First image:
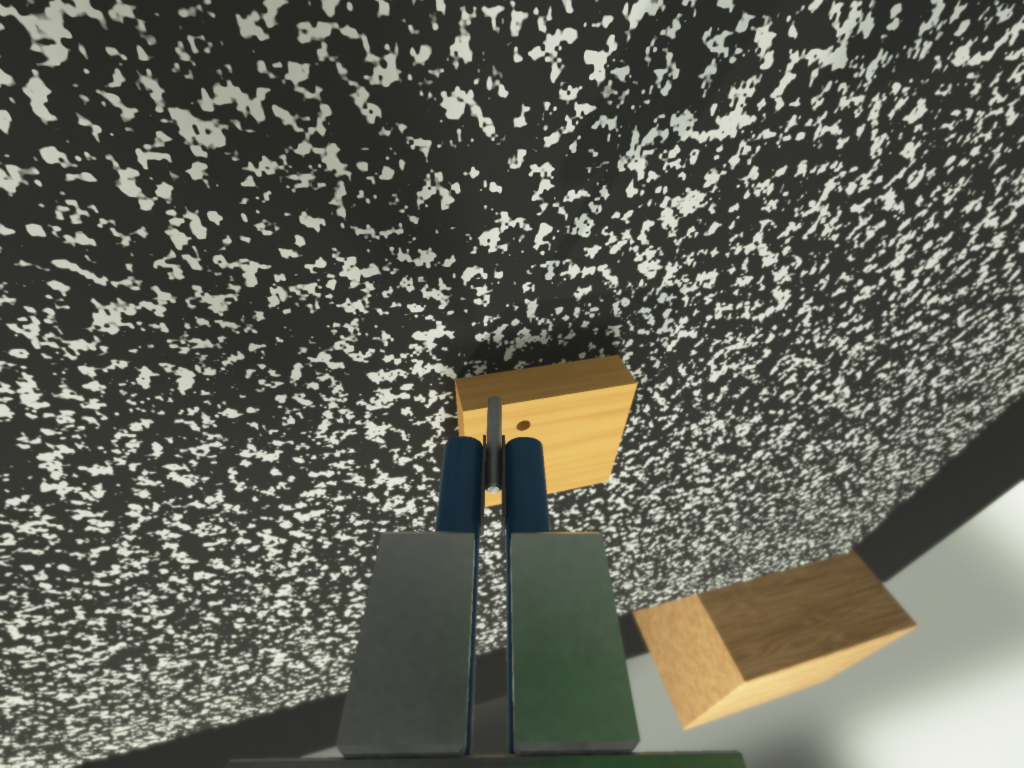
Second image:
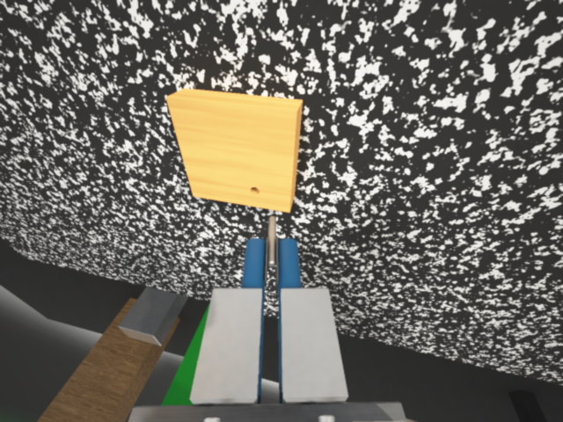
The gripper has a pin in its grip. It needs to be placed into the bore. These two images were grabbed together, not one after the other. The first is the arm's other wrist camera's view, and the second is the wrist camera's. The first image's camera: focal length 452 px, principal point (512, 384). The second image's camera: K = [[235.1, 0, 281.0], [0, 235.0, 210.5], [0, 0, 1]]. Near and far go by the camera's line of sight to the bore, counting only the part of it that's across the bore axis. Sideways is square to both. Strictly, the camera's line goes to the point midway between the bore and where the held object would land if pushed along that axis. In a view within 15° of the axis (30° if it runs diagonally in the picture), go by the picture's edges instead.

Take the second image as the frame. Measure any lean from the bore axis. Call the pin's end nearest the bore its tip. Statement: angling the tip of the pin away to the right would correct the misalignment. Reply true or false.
true
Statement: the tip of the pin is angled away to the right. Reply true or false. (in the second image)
false
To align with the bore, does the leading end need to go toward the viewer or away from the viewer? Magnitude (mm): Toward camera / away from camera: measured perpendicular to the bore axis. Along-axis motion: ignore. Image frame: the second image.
toward, 13.8 mm
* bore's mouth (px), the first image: (523, 425)
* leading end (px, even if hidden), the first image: (494, 399)
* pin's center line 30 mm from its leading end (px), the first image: (493, 469)
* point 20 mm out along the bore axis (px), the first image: (538, 467)
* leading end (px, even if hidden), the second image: (272, 218)
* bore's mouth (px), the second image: (254, 190)
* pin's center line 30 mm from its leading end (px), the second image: (271, 254)
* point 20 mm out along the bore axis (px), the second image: (244, 211)
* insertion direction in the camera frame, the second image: [0.22, -0.64, 0.74]
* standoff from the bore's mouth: 2.1 mm
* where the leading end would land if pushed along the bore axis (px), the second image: (273, 216)
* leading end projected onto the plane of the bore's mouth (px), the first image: (493, 395)
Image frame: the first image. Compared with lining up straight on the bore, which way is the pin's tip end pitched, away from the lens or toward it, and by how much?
Away from the lens, 4°
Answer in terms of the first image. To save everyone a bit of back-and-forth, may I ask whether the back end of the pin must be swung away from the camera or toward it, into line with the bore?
Away
